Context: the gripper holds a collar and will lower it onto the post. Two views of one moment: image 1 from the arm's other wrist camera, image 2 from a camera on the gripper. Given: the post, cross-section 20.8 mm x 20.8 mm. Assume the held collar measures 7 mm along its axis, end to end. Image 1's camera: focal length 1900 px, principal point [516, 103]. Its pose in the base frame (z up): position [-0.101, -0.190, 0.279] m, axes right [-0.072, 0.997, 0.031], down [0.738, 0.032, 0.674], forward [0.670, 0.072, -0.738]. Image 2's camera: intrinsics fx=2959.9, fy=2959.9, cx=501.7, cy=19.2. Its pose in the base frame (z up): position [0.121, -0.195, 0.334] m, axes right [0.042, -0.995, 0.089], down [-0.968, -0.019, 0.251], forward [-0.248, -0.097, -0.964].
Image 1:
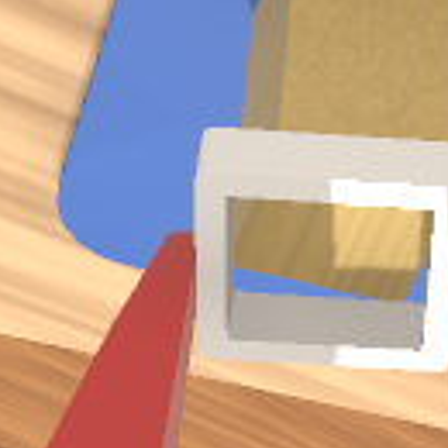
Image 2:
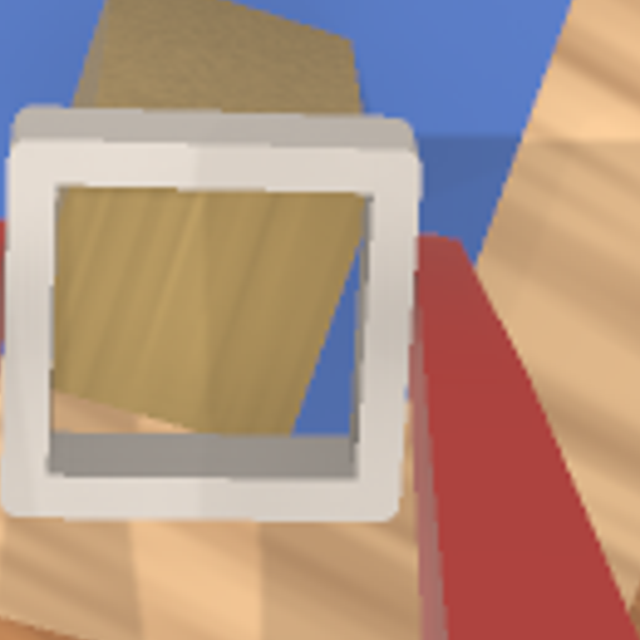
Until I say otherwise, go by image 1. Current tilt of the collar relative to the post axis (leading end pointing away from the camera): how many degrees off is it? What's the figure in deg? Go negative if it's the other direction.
2
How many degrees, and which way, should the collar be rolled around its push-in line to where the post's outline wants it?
16° clockwise.
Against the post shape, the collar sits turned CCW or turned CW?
CCW
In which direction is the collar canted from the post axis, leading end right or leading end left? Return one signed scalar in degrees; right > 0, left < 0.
1
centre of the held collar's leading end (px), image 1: [332, 228]
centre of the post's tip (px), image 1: [343, 224]
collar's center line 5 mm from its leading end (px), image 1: [329, 261]
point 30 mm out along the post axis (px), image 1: [332, 445]
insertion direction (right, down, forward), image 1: [-0.03, -0.67, 0.74]
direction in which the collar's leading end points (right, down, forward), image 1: [-0.01, -0.64, 0.77]
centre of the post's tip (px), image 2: [190, 286]
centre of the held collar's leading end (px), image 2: [207, 295]
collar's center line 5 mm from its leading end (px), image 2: [208, 323]
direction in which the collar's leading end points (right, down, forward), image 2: [-0.11, -0.29, 0.95]
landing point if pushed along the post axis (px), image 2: [207, 291]
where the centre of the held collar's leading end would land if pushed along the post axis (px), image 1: [332, 222]
